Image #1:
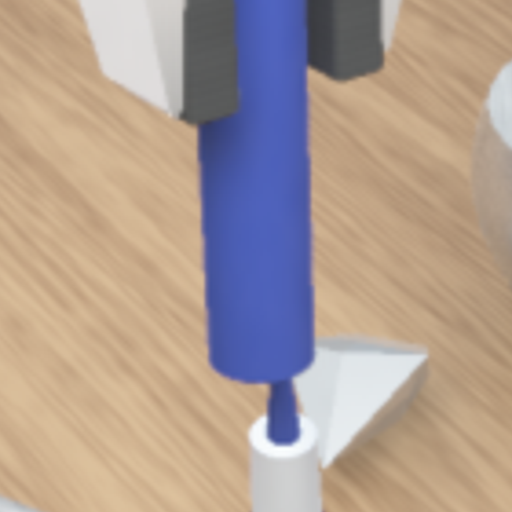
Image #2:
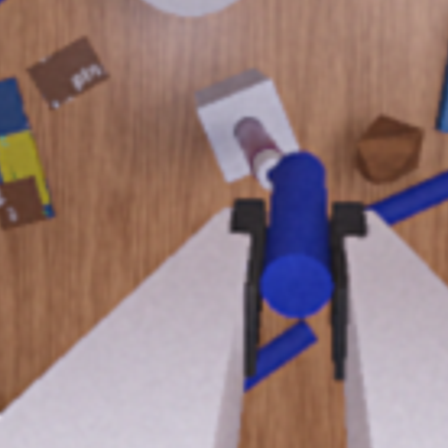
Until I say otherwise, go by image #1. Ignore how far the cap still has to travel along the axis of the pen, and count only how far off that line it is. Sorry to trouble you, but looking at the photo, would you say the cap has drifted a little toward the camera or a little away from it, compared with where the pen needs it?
toward
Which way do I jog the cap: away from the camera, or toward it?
away
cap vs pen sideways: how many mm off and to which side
2.0 mm, left
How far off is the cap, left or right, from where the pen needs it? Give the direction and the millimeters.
2.0 mm left
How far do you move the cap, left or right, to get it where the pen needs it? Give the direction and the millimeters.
2.0 mm right
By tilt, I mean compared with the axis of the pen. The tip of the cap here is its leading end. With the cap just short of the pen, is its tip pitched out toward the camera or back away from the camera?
Out toward the camera
